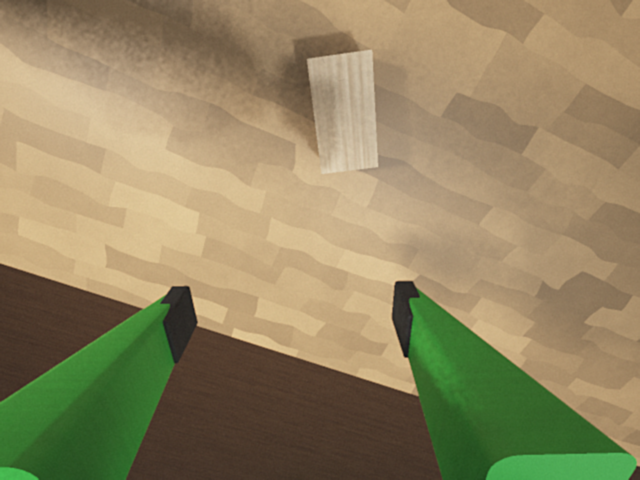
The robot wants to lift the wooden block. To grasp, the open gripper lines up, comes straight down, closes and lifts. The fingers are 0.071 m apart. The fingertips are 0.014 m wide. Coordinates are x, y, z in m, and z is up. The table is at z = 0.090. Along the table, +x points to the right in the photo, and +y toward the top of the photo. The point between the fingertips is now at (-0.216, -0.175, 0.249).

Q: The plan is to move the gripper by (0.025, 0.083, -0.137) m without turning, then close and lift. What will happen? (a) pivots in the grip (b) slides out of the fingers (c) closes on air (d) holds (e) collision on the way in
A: d

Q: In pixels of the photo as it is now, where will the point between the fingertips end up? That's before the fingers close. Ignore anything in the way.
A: (342, 61)
